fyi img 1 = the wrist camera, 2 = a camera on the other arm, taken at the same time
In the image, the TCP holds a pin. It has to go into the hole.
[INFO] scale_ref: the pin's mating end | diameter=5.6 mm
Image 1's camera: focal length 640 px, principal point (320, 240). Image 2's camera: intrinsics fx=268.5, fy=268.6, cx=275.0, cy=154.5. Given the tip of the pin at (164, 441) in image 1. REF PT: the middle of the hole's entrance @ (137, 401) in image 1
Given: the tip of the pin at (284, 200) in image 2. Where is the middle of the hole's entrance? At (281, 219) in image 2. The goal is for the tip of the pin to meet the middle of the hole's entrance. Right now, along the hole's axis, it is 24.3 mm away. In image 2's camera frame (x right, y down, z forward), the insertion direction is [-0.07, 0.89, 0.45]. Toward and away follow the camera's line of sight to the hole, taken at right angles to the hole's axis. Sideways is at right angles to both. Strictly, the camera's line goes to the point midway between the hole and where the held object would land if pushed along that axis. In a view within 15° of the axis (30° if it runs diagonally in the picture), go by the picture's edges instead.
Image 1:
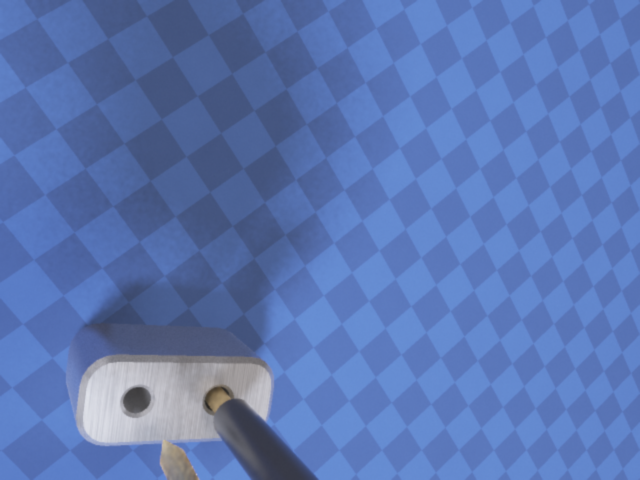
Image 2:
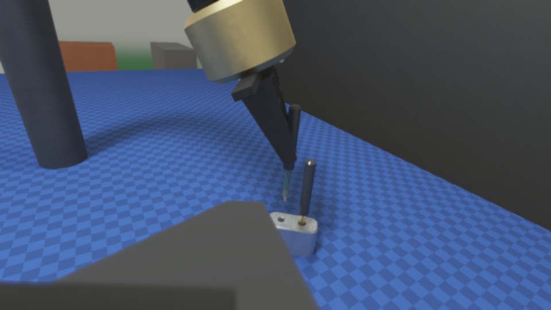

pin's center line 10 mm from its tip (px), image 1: (174, 462)
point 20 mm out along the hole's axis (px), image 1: (153, 432)
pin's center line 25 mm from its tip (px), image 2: (287, 180)
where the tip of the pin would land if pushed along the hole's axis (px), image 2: (282, 219)
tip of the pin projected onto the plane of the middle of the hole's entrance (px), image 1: (144, 402)
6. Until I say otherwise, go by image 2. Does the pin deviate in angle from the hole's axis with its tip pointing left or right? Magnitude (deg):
0°
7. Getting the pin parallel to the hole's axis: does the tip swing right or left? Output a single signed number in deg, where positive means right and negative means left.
0
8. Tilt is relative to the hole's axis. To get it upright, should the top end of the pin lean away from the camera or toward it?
away
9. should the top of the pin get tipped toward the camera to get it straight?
no
